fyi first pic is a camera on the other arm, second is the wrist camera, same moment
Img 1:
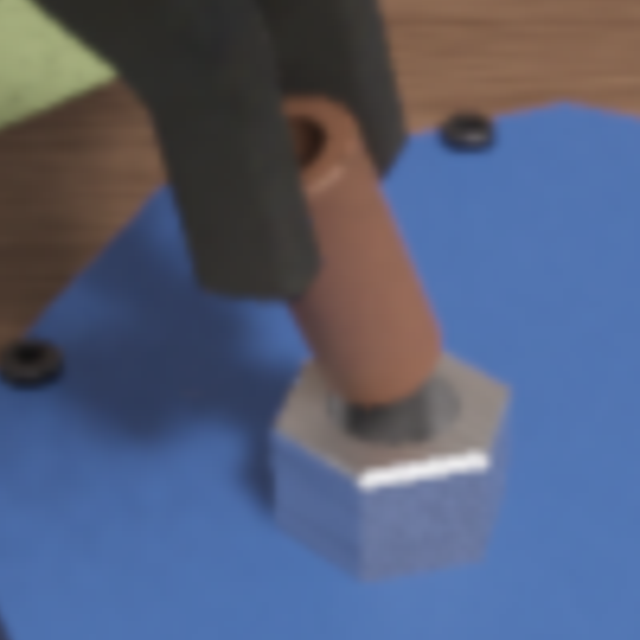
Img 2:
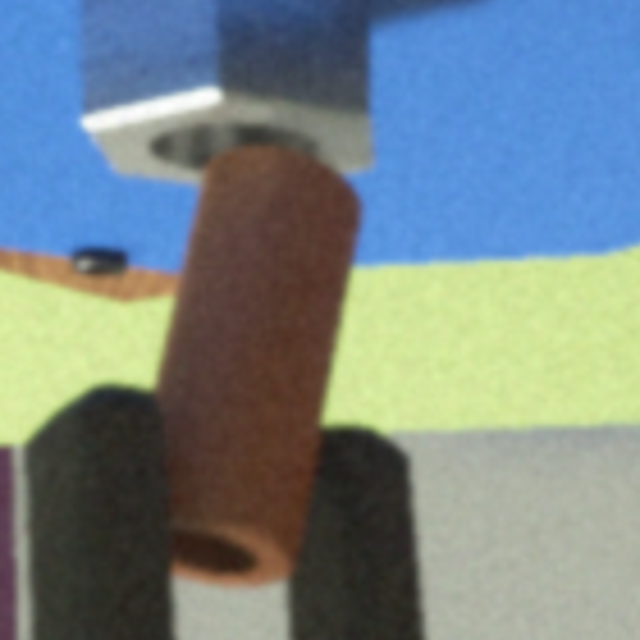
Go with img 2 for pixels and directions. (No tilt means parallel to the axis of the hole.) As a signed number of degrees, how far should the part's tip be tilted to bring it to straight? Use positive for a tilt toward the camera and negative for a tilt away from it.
+20°
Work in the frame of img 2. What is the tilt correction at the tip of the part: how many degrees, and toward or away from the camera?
20° toward the camera
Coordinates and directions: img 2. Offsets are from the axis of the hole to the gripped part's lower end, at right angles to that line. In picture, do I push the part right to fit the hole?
No
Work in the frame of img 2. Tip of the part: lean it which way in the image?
Left
